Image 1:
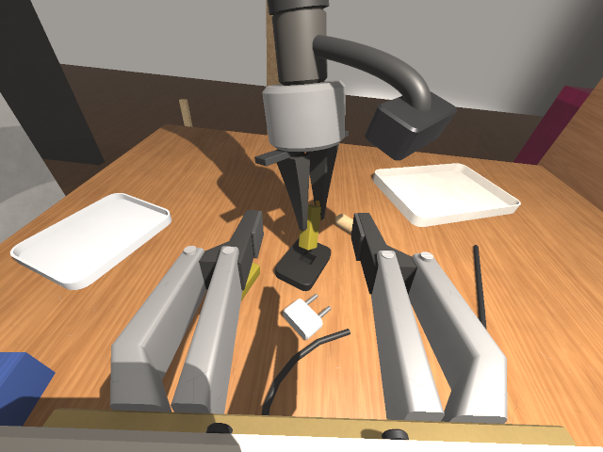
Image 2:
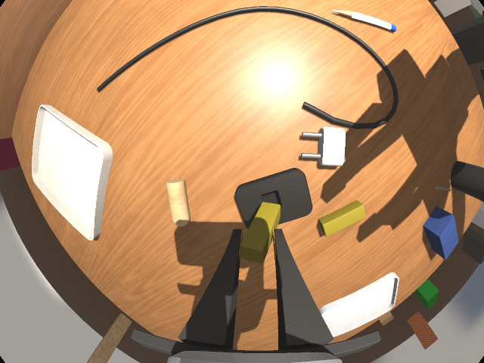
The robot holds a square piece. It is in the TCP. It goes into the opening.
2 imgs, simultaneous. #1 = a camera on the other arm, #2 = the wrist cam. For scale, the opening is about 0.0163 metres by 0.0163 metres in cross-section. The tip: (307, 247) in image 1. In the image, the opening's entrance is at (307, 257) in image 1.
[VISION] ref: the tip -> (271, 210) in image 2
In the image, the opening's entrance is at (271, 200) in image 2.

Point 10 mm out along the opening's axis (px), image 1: (308, 251)
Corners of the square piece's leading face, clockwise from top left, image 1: (298, 246), (307, 244), (316, 247), (308, 250)
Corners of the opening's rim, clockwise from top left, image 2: (260, 195), (277, 190), (282, 206), (265, 211)
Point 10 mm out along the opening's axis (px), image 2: (272, 204)
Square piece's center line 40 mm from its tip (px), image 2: (255, 245)
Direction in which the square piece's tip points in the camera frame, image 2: [0.38, -0.51, 0.77]
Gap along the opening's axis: 15 mm
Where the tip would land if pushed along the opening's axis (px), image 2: (270, 204)
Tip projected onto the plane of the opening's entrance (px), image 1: (306, 255)

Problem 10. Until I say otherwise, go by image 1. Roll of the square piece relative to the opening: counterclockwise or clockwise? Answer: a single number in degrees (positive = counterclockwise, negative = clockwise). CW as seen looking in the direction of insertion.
-17

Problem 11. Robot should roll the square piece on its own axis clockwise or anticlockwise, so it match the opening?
anticlockwise

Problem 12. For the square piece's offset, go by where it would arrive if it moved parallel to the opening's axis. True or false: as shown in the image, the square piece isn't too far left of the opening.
False

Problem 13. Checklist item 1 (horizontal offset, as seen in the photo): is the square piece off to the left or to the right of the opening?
Left

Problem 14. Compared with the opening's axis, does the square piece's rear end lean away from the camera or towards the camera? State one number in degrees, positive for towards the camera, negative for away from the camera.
-26

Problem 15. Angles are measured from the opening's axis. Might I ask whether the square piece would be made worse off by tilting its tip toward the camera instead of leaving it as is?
Yes

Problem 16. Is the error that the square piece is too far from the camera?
Yes

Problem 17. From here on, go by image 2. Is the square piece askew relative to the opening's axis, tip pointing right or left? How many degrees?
Right, 23°

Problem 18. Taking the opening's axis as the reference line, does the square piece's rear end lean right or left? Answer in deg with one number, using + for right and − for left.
-23
